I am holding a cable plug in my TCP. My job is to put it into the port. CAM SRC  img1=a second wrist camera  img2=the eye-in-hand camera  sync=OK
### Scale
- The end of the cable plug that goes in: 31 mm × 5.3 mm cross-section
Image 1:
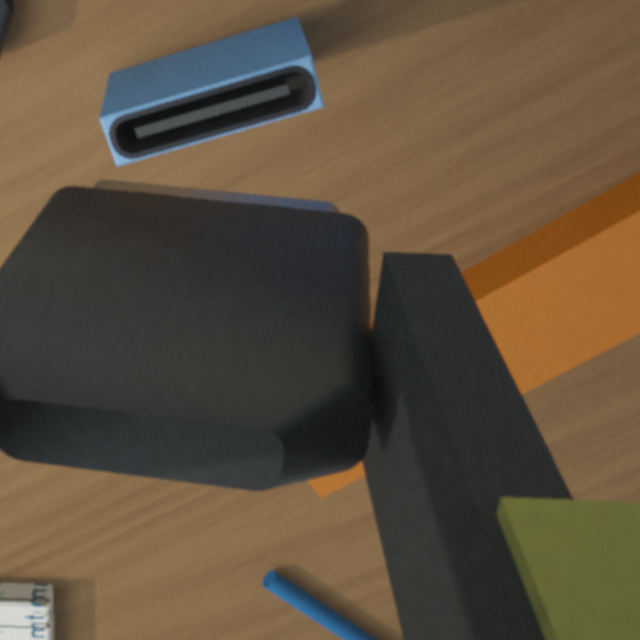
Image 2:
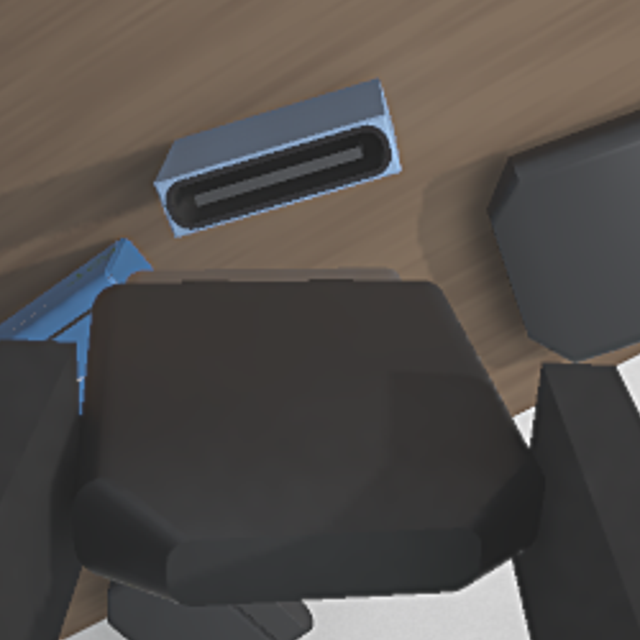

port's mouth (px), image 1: (211, 113)
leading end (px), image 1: (214, 209)
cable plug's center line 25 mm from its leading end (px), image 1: (183, 302)
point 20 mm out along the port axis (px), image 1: (214, 160)
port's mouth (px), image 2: (277, 178)
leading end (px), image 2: (265, 290)
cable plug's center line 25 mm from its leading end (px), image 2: (289, 400)
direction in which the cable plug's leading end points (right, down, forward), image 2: [-0.15, -0.48, 0.86]
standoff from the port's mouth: 39.0 mm
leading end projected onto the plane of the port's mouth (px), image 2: (280, 185)
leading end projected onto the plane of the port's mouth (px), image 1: (208, 106)
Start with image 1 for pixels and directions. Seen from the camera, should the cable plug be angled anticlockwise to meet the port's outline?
Yes
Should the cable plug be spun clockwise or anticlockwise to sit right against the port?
anticlockwise
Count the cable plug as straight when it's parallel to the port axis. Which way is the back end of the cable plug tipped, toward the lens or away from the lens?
Toward the lens
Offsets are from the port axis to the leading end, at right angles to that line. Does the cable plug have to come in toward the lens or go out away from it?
out
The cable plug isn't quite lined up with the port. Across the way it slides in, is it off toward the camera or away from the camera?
toward
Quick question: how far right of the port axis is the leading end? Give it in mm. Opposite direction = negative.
-0.4
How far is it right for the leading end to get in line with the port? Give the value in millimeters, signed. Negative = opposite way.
0.4
